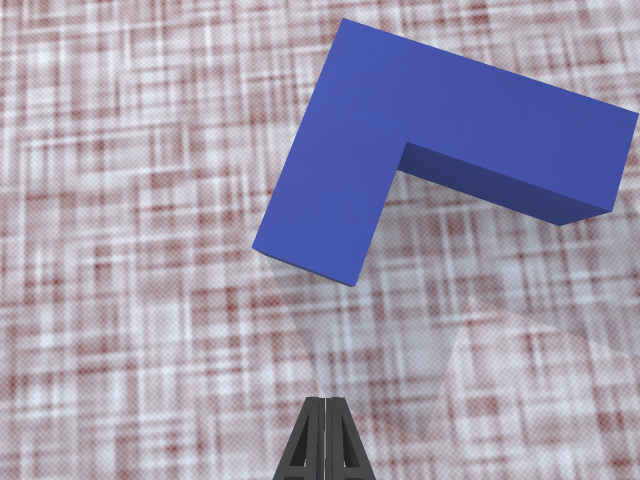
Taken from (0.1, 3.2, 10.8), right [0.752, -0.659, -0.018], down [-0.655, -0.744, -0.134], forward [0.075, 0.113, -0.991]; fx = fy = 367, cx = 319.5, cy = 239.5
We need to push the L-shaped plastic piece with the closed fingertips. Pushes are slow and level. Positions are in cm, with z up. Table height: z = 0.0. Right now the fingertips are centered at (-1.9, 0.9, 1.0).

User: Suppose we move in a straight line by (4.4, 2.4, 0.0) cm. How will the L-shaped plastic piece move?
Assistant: It slides along with almost no turn.
